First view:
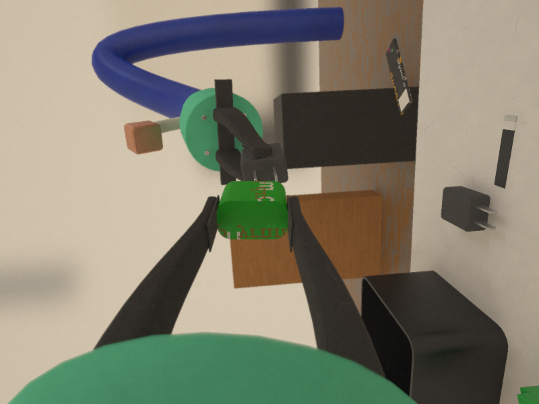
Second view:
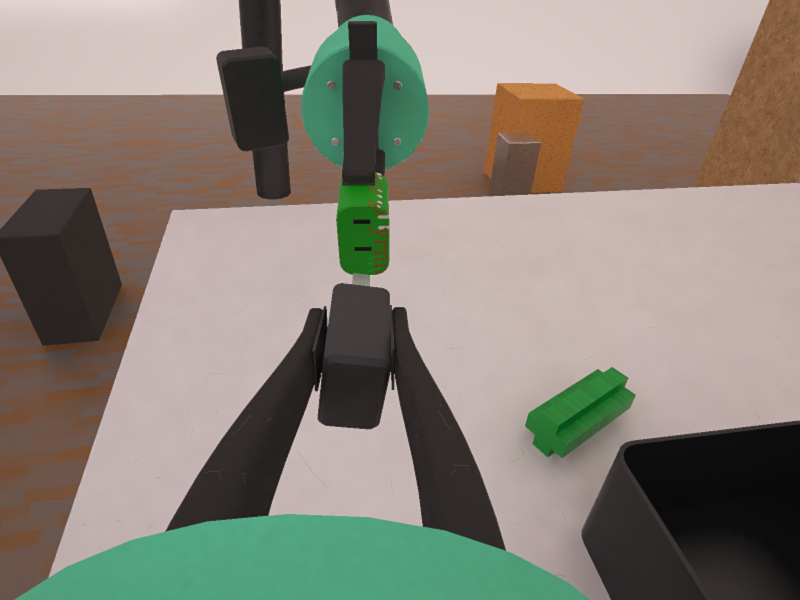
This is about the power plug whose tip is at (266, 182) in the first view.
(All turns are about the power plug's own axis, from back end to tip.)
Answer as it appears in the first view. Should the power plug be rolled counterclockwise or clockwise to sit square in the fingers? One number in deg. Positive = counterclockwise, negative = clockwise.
-9
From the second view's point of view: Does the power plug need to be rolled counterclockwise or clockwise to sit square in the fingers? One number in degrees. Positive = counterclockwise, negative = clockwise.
9
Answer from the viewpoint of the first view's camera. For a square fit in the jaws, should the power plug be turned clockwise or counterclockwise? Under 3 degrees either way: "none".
Clockwise
